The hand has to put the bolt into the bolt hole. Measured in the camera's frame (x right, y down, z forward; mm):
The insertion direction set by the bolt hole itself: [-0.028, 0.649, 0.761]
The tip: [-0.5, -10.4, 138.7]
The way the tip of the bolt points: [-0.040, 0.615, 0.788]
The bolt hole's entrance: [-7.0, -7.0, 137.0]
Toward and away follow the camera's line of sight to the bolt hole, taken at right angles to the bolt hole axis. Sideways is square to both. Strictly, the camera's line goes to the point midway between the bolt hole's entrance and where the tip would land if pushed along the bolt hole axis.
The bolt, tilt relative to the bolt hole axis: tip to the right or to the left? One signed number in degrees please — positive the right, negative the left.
-1
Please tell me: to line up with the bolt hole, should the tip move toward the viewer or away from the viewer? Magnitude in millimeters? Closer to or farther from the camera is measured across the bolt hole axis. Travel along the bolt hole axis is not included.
Toward, 3.7 mm
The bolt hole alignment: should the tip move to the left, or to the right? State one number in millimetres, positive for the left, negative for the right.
6.5
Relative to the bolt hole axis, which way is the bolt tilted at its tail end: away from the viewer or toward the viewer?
Toward
